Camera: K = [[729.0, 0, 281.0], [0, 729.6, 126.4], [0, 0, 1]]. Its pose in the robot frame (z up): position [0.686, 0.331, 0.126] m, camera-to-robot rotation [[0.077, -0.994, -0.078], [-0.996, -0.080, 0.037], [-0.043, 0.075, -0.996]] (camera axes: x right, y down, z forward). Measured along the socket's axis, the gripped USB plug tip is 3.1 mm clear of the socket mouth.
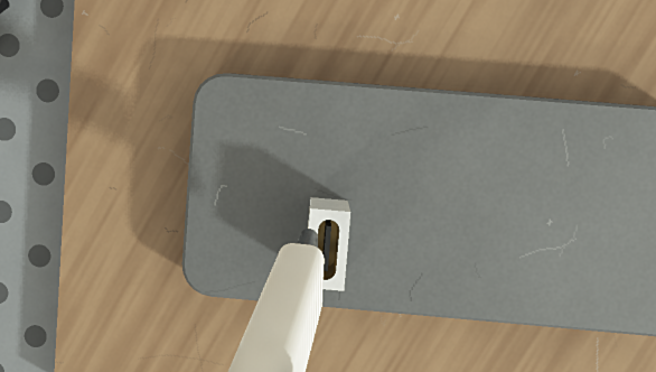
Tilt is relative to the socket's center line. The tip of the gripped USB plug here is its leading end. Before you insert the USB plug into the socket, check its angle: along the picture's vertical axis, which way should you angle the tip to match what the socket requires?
Down
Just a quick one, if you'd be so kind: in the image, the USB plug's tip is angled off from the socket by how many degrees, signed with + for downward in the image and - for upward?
-11°
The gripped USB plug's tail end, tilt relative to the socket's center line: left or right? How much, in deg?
8 deg left
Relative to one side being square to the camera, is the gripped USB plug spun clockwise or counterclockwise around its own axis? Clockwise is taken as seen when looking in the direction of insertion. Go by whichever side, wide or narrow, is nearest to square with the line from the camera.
counterclockwise
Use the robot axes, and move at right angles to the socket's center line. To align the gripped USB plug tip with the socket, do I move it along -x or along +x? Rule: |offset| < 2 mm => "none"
none
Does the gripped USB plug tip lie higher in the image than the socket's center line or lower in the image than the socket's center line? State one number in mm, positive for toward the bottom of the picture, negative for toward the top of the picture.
0.0
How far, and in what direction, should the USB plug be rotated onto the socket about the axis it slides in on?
2 degrees clockwise
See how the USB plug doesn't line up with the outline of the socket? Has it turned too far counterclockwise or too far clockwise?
counterclockwise
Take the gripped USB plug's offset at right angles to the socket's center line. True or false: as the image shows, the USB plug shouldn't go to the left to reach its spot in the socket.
True
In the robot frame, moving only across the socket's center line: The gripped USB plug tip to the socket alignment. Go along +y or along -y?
-y
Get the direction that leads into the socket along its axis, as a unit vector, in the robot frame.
[0.00, 0.00, -1.00]
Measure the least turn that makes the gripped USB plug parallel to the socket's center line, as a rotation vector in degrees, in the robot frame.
[7, 12, 0]
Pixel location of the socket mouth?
[327, 249]
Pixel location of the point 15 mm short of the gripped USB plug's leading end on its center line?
[290, 308]
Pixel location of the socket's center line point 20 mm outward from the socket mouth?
[330, 291]
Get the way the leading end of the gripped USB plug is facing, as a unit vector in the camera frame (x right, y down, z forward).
[0.18, -0.27, 0.95]
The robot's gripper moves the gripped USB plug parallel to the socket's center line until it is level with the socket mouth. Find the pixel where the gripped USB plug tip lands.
[308, 249]
